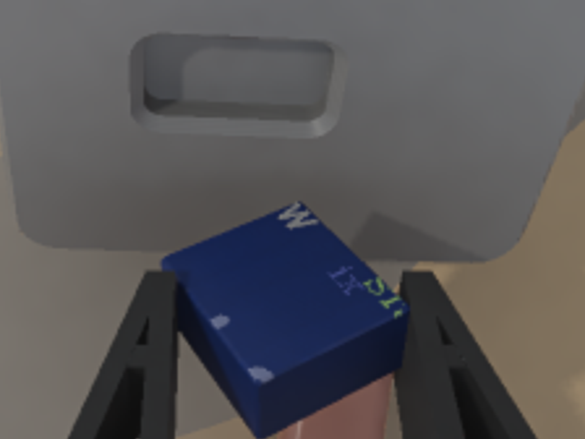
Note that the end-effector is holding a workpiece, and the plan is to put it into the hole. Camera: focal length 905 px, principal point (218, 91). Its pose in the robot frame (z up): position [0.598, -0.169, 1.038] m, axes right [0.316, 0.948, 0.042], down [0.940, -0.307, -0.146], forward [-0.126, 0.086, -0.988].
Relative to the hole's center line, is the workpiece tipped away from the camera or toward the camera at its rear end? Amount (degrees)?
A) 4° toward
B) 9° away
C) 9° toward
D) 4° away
C

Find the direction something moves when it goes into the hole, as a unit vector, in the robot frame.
[-0.71, 0.26, -0.66]

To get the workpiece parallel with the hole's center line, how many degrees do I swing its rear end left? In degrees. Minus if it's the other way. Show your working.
Leading end at (233, 255)
20 mm back along its center line: (323, 358)
If it were straight, that would be at (236, 395)
The difference has a component of 87.8 px right
At about 8.84 px/mm, that's 87.8 / 8.84 = 9.9 mm
Its rear end leans asin(9.9 / 20) = 30° that way, so its leading end points left
Answer: +30

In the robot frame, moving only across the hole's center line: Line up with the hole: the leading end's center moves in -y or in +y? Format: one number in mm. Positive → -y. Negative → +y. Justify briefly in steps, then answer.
Move right ≈ 0.9 mm, along [0.30, 0.95, 0.06]
Move away from the camera ≈ -16.0 mm, along [0.64, -0.15, -0.75]
y: 0.9 × 0.95 + -16.0 × -0.15 = 3.3 mm
Answer: -3.3

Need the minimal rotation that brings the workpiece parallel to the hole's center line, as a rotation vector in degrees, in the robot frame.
[22, 3, -22]

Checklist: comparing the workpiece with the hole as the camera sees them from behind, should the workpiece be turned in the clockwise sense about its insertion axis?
Yes

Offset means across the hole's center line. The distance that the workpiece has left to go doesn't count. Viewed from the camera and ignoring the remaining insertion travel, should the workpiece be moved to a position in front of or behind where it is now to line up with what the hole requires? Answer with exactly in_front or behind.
in_front

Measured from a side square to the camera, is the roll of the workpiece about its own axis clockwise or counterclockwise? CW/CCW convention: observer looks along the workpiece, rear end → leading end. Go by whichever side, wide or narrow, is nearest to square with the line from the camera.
Clockwise

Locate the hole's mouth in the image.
(237, 88)

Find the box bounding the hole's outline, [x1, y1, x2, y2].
[142, 42, 338, 130]

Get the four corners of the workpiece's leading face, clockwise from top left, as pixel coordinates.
(159, 256), (301, 198), (300, 254), (164, 314)

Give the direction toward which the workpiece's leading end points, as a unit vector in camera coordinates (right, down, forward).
[-0.49, -0.45, 0.75]

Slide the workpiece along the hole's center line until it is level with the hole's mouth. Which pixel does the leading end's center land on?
(232, 174)
